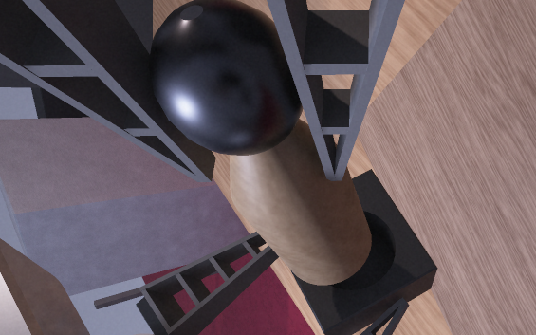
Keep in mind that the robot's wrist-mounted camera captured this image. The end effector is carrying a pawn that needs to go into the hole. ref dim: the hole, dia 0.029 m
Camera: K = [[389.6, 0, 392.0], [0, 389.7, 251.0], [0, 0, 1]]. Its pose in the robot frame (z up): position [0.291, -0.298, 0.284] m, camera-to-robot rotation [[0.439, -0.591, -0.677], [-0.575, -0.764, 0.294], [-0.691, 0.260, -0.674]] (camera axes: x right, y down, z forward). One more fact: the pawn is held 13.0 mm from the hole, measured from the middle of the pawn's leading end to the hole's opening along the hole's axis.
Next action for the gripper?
Swing the pawn's tail end 5 degrees right and 7 degrees towards the camera, pivoting on its leading end. Move the pawn 7 mm right and 2 mm away from the camera. Then push it straight in.
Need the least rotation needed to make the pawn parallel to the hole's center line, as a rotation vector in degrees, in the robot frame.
[5, 3, -7]
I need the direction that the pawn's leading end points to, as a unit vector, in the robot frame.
[-0.81, -0.15, -0.57]
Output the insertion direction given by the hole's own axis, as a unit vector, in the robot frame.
[-0.84, 0.00, -0.54]
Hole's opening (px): x=352, y=248
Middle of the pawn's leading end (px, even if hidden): x=328, y=244
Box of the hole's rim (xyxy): [309, 210, 395, 289]
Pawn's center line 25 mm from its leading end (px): x=301, y=198
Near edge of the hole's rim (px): x=365, y=287
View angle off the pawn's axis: 32 degrees
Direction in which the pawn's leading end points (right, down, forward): [0.12, 0.44, 0.89]
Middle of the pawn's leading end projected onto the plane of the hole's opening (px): x=334, y=259
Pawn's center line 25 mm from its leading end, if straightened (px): x=312, y=205
